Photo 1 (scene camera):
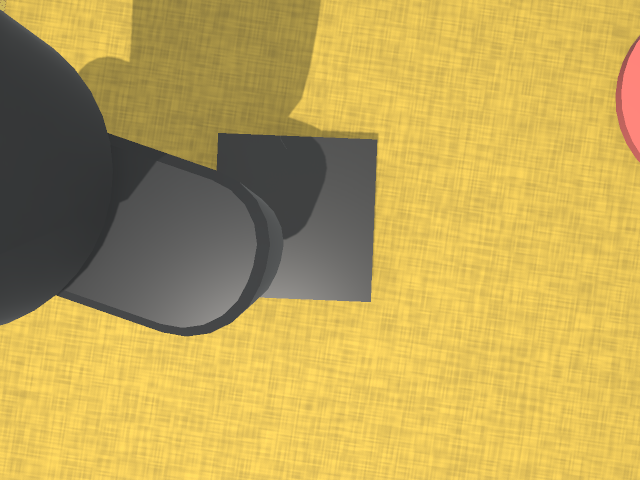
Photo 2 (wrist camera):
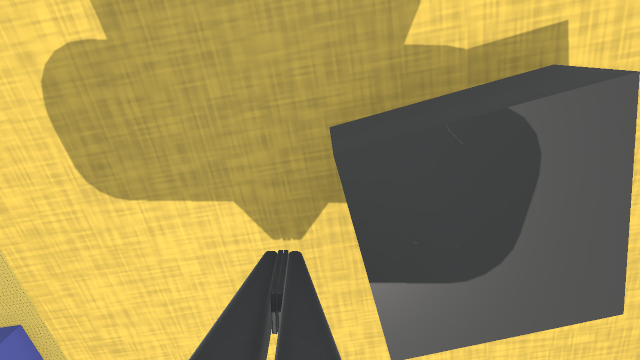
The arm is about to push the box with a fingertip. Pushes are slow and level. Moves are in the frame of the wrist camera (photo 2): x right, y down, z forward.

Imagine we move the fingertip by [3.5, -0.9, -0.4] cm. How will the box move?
It slides along with almost no turn.

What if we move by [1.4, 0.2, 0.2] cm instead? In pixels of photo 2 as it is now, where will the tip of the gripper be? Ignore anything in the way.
[327, 271]

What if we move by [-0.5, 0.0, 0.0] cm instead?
[270, 269]

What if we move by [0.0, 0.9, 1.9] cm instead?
[289, 277]

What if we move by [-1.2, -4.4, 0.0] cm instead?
[246, 131]

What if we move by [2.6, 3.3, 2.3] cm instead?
[356, 337]

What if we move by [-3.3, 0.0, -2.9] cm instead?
[131, 300]
